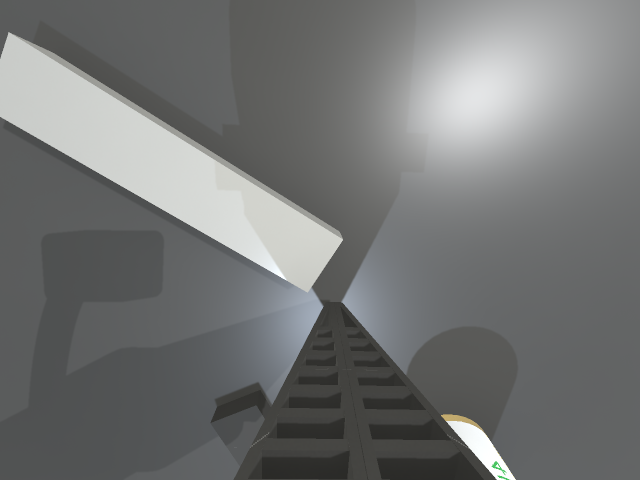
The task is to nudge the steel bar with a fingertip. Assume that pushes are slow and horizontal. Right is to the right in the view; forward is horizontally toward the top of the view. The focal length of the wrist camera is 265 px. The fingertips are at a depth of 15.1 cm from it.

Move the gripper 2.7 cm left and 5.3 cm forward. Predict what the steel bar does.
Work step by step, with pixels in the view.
The push goes from (333, 313) to (282, 221).
In the view, it goes mostly up.
The center of mass is at (186, 178).
The push's line passes right of the center of mass.
Pushing up, right of the center of mass, turns it counterclockwise.
Answer: It slides, and turns counterclockwise by about 10° (seen from above).
